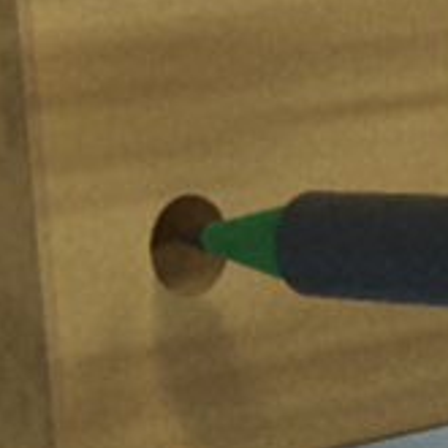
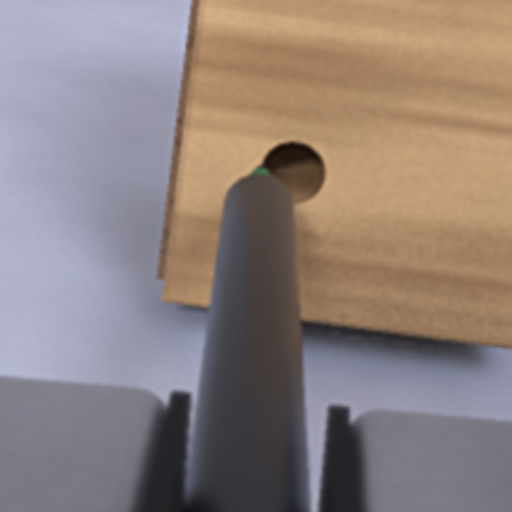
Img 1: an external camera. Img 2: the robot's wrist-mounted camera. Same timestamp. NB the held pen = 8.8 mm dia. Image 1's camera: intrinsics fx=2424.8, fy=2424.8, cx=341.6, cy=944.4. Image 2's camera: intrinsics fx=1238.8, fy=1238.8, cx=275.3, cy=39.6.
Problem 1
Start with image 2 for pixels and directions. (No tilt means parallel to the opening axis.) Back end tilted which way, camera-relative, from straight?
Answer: Toward the camera.
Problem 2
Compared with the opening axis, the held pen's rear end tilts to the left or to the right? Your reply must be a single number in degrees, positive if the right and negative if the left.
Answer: +1
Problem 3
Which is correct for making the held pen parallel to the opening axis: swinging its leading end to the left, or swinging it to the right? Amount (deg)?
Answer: right, 1 degree
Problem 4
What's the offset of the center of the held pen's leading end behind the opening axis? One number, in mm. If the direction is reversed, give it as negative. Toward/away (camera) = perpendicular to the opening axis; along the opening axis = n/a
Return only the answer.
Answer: -2.1
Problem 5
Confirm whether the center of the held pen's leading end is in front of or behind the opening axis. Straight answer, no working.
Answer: in front
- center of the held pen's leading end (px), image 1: (181, 237)
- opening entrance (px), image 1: (190, 246)
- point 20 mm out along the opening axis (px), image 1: (327, 264)
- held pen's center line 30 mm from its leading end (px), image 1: (403, 248)
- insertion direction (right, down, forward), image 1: [-0.64, -0.29, 0.71]
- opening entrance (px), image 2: (292, 173)
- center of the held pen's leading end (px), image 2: (260, 167)
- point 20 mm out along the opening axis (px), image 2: (292, 222)
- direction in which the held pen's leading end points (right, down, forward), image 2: [0.00, -0.16, 0.99]
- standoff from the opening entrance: 5.2 mm
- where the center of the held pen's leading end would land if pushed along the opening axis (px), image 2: (261, 156)
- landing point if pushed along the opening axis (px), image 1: (147, 232)
